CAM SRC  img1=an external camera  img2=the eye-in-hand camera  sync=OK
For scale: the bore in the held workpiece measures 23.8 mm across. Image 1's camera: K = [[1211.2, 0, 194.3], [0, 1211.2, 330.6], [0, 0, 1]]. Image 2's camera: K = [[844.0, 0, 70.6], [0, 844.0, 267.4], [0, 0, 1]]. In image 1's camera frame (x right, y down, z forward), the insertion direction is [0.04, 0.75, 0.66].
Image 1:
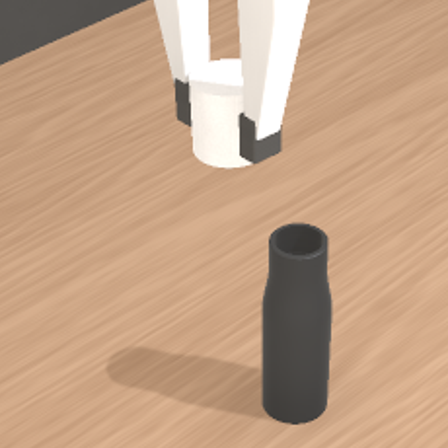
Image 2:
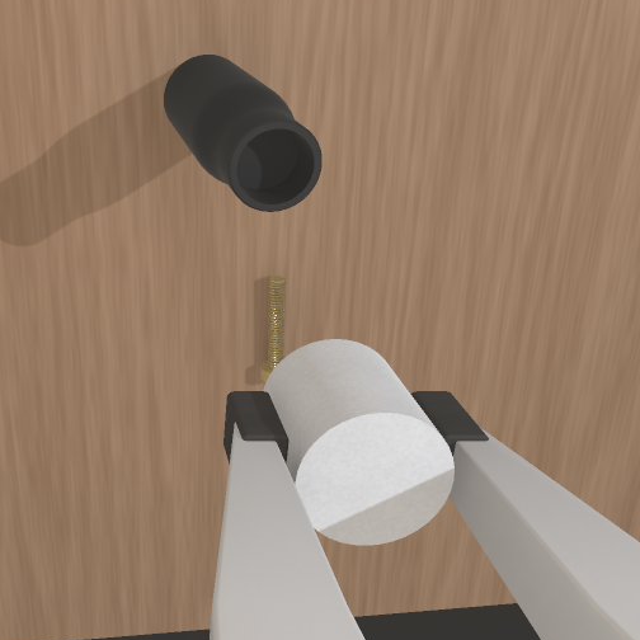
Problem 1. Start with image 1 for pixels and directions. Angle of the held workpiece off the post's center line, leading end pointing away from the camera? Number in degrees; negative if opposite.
-3
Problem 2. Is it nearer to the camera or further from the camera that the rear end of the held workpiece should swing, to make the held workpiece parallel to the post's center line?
Nearer
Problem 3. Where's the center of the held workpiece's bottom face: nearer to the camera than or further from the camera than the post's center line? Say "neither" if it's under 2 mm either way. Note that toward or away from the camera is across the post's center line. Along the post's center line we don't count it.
Nearer
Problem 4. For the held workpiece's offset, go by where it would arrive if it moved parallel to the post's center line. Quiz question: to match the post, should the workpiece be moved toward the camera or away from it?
Away from it
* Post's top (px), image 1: [298, 240]
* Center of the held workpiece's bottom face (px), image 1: [231, 148]
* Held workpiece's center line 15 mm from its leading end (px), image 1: [229, 110]
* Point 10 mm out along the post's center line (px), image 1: [299, 219]
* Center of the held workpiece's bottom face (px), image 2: [328, 398]
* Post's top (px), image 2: [275, 167]
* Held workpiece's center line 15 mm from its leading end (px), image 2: [351, 440]
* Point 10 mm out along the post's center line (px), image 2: [287, 178]
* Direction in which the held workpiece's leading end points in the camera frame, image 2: [0.00, -0.36, 0.93]
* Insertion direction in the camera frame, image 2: [-0.05, -0.38, 0.92]
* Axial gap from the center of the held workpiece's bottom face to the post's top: 55.1 mm
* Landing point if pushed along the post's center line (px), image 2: [258, 286]
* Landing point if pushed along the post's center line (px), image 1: [233, 272]
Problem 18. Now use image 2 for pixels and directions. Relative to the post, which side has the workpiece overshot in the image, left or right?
Left
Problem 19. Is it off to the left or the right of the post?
left
